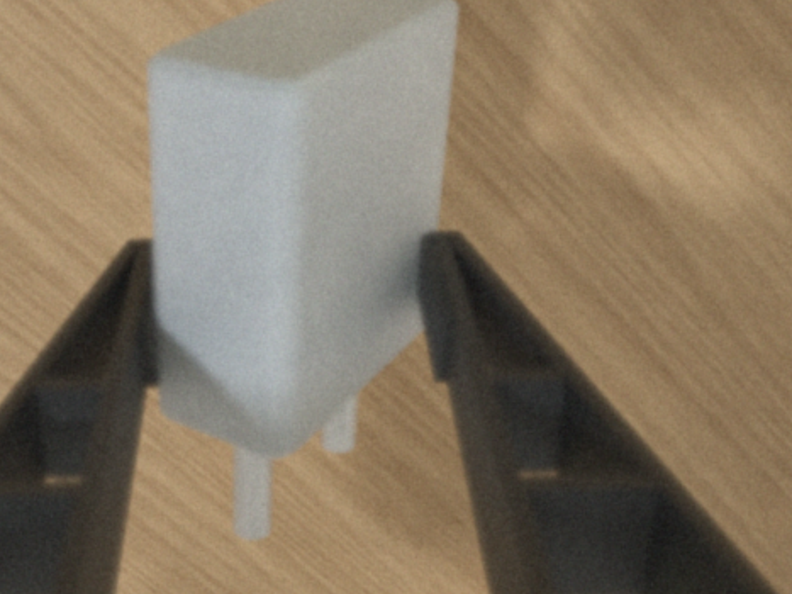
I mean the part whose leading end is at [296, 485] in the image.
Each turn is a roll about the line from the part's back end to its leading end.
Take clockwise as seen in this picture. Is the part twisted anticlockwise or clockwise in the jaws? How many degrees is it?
31 deg clockwise
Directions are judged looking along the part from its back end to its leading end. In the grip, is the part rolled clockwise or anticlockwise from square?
clockwise
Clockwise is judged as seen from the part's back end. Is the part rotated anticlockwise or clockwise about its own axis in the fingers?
clockwise
